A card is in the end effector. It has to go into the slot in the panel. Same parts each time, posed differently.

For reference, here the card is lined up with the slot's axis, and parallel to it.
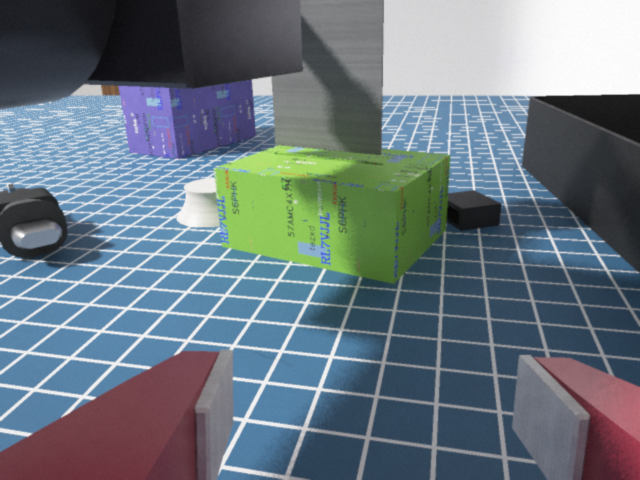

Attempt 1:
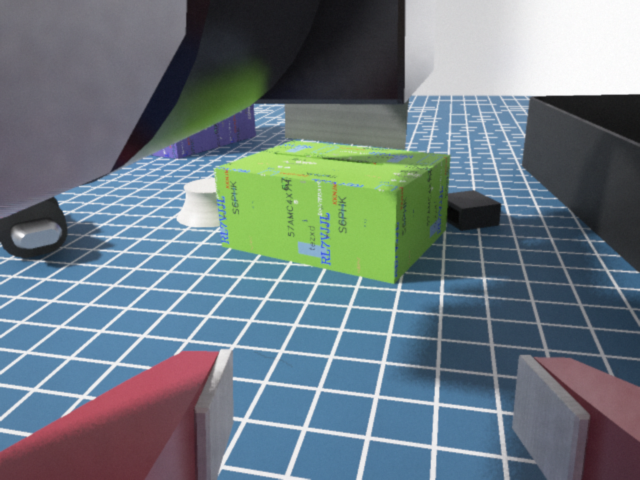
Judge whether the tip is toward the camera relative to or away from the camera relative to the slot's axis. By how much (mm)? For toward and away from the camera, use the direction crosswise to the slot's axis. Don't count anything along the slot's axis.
9.9 mm toward
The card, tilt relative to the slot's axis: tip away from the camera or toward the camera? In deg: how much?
1° away
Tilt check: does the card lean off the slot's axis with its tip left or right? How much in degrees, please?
2° left
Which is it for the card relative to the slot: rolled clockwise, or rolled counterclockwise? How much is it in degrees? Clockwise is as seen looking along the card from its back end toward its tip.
8° counterclockwise
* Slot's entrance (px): (326, 158)
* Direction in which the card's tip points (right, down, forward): [-0.01, 0.92, 0.39]
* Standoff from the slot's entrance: 8.7 mm

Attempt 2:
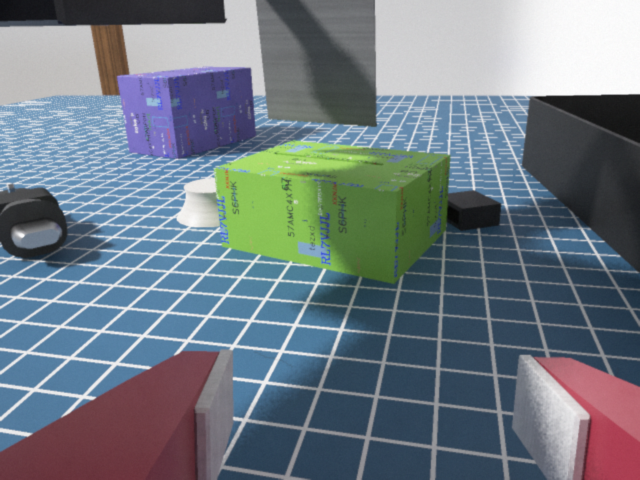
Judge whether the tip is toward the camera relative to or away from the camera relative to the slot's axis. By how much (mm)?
1.3 mm away
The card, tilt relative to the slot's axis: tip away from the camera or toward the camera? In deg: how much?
5° away
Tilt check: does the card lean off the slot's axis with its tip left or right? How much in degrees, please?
2° right
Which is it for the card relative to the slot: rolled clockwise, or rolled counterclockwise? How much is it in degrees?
1° counterclockwise
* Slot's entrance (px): (326, 158)
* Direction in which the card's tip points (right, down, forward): [0.06, 0.89, 0.45]
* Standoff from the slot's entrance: 15.9 mm

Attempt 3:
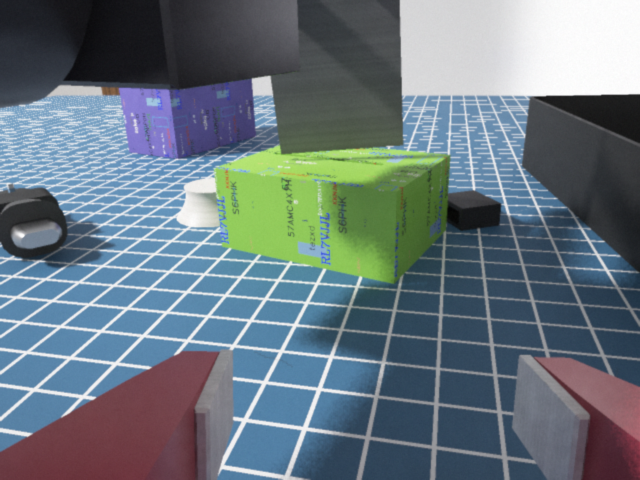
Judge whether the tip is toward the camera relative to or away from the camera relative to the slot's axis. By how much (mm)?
3.8 mm toward
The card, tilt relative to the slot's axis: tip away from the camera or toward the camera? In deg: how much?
6° away
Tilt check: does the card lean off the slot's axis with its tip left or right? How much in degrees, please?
4° right
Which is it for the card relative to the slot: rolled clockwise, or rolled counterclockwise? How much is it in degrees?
26° counterclockwise
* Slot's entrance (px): (326, 158)
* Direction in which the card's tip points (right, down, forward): [0.10, 0.88, 0.47]
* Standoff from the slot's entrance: 4.6 mm

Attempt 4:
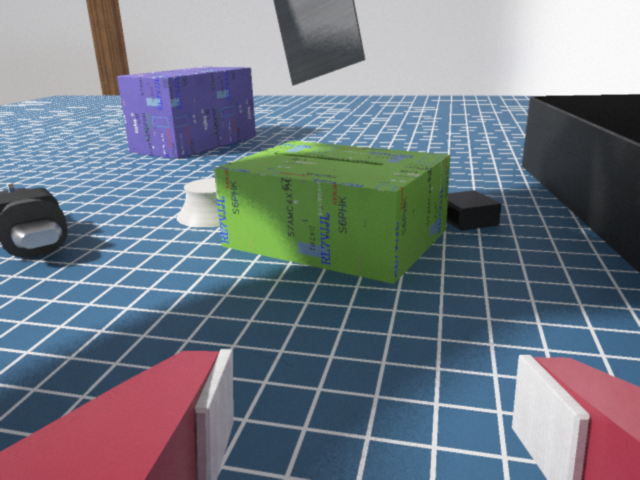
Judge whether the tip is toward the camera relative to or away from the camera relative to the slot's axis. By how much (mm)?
4.5 mm away
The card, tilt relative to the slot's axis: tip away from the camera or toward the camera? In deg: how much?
9° toward
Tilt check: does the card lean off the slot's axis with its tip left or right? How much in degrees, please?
11° right
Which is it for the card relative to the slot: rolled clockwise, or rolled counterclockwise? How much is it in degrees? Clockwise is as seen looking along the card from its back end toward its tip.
24° clockwise
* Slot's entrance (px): (326, 158)
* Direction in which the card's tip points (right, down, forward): [0.21, 0.95, 0.21]
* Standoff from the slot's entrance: 36.1 mm

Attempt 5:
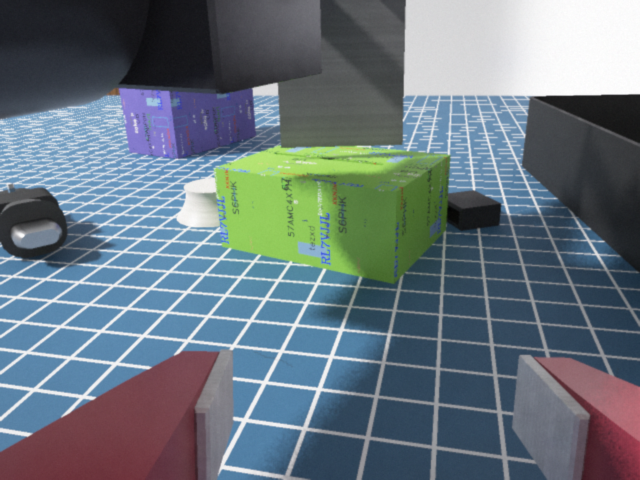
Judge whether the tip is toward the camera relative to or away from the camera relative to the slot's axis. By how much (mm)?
1.0 mm toward
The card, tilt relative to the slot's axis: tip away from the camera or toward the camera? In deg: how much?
3° toward
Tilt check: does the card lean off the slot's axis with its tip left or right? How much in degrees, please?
0°
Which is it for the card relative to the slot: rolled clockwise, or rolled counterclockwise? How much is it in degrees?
29° counterclockwise
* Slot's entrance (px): (326, 158)
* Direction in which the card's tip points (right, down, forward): [0.03, 0.94, 0.33]
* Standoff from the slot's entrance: 5.6 mm

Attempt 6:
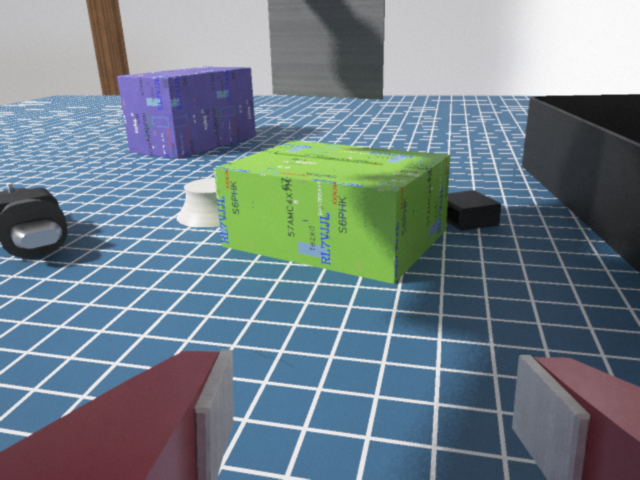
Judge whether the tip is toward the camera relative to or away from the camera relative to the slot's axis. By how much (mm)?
0.1 mm toward
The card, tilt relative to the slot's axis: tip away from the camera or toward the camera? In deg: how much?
0°
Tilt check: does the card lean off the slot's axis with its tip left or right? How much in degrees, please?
0°
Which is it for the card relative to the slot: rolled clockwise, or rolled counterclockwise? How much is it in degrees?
0°
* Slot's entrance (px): (326, 158)
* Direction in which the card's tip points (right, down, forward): [0.02, 0.93, 0.37]
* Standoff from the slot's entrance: 27.1 mm

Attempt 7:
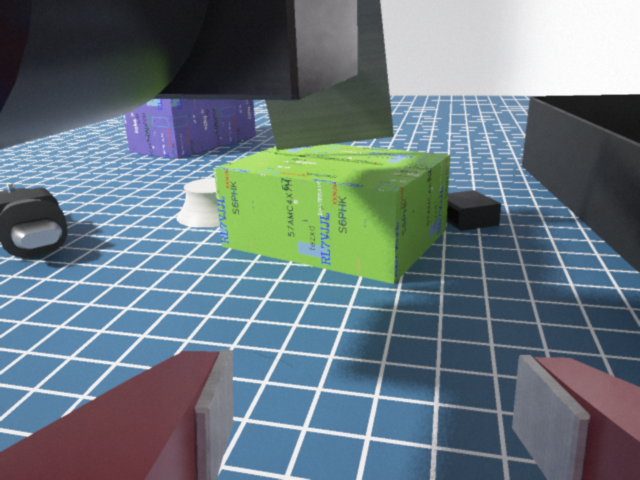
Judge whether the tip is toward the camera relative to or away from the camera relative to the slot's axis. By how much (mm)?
4.4 mm away
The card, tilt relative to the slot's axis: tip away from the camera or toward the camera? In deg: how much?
11° away
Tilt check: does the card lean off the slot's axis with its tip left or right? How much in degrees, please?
8° right
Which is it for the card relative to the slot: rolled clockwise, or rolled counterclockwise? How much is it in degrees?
23° counterclockwise
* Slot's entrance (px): (326, 158)
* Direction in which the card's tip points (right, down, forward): [0.17, 0.83, 0.54]
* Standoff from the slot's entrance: 5.8 mm
